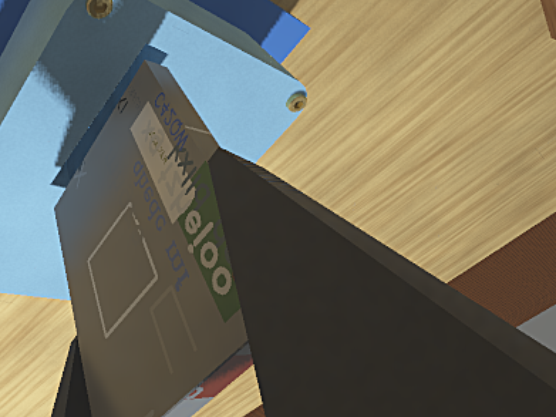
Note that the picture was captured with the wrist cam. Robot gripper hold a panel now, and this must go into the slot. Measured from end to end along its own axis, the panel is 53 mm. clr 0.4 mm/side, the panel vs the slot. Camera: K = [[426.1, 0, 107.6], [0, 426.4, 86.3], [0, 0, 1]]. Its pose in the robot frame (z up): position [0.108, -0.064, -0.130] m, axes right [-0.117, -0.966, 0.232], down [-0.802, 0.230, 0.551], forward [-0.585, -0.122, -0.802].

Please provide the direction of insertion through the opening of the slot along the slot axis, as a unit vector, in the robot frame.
[0.00, 0.00, -1.00]
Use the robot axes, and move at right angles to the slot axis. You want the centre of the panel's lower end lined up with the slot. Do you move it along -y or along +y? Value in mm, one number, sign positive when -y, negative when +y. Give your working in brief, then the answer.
Move right ≈ 1.6 mm, along [0.13, -0.99, 0.00]
Move to the far side ≈ 2.1 mm, along [-0.99, -0.13, 0.00]
y: 1.6 × -0.99 + 2.1 × -0.13 = -1.9 mm
Answer: 1.9
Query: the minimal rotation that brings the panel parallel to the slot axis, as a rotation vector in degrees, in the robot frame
[-1, 1, 0]
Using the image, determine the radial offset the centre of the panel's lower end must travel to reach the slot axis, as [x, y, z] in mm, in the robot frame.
[-1.9, -1.9, 0.0]
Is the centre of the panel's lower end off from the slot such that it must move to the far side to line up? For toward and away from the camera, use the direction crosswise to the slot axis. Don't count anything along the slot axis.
yes
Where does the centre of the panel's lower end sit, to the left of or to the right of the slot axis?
left
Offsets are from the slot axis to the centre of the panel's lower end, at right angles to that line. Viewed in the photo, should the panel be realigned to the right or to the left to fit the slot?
Right
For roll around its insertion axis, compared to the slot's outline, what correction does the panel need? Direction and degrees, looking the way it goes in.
Clockwise 4°
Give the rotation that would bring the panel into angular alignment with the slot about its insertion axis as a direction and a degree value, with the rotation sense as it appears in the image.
clockwise 4 deg
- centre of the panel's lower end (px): (105, 143)
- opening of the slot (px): (105, 123)
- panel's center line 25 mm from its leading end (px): (137, 231)
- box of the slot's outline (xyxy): [50, 43, 168, 189]
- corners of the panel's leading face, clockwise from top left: (144, 58), (167, 66), (74, 210), (53, 207)
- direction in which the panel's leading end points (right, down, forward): [-0.24, -0.57, 0.79]
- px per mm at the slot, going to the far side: 2.9
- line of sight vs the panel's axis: 45 degrees
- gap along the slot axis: 8.9 mm
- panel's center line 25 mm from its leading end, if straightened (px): (135, 229)
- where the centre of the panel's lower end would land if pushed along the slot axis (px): (97, 119)
